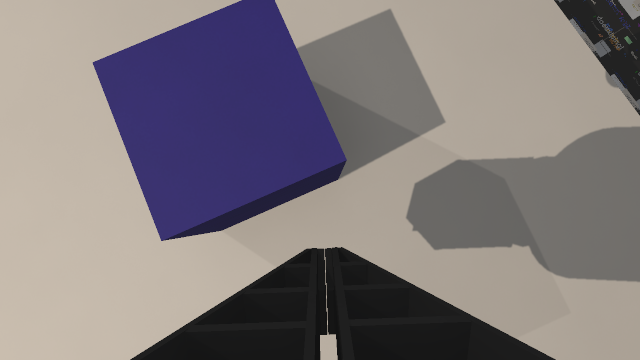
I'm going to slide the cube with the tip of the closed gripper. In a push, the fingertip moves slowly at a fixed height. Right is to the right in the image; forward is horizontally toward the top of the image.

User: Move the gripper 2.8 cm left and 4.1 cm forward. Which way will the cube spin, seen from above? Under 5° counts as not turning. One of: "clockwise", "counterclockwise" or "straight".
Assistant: straight
